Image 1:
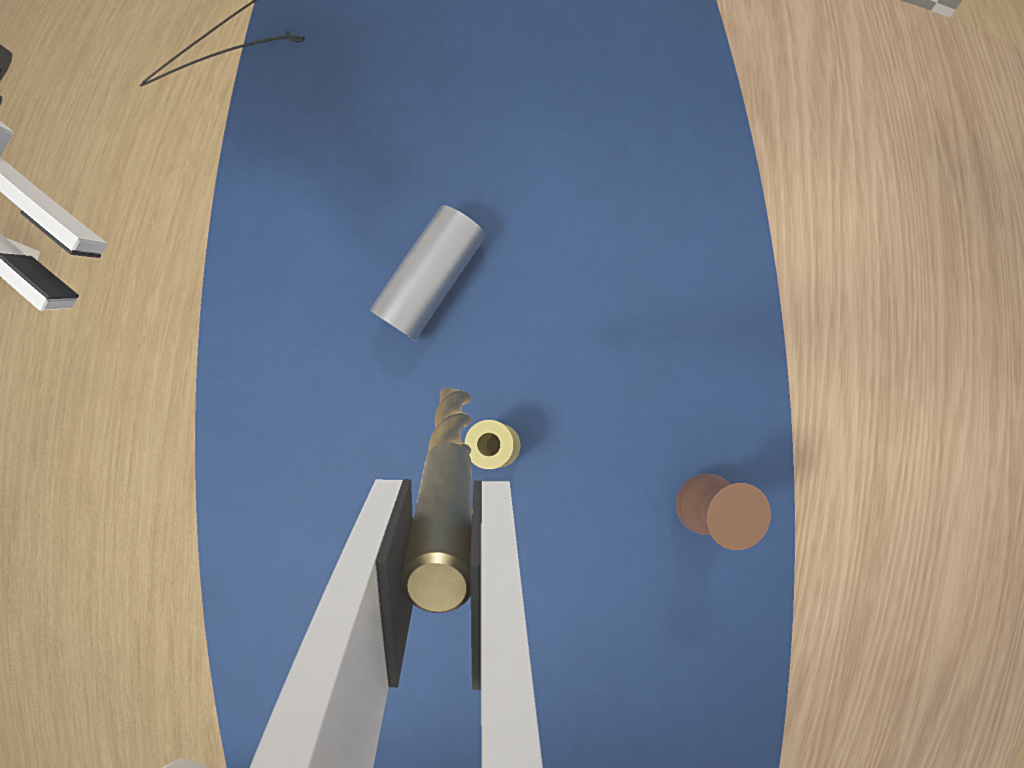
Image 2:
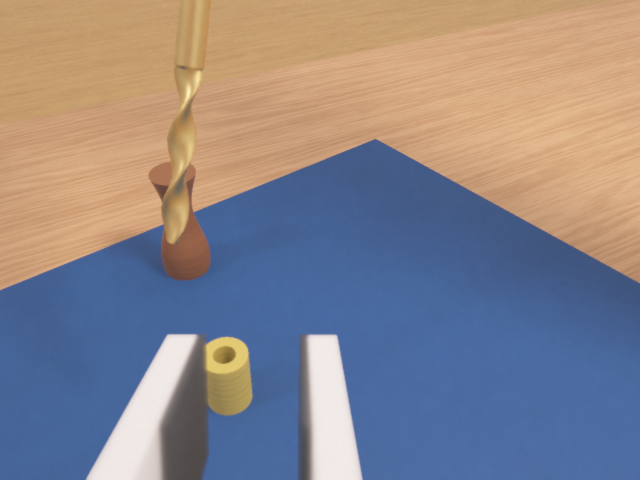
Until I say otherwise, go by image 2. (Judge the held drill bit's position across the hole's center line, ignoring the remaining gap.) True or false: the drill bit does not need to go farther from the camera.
False
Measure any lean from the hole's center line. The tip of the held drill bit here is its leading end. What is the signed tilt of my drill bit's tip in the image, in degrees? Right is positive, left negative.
-14°
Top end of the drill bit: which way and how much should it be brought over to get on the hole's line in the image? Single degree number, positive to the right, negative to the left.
-14°
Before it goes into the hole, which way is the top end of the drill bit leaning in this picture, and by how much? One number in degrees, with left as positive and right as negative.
-14°
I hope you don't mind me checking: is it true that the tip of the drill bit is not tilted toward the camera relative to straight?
No
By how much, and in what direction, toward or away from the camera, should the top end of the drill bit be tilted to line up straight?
17° toward the camera
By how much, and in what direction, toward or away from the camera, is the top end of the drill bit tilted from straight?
17° away from the camera
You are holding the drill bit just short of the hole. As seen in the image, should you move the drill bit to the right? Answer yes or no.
Yes
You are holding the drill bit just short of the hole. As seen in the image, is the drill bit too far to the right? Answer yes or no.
No
